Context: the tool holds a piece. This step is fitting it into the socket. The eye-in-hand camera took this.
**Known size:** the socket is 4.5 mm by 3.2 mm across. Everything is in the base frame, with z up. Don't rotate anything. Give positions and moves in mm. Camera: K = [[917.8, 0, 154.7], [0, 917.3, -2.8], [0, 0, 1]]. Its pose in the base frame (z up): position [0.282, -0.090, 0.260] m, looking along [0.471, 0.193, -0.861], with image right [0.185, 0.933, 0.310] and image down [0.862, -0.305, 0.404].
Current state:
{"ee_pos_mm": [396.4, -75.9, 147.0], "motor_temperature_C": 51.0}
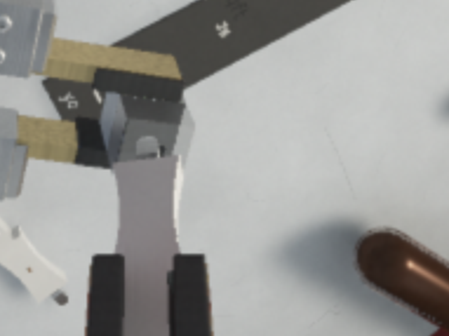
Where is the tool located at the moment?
[396.4, -75.9, 147.0]
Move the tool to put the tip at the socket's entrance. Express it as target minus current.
[11.0, 2.4, -9.6]
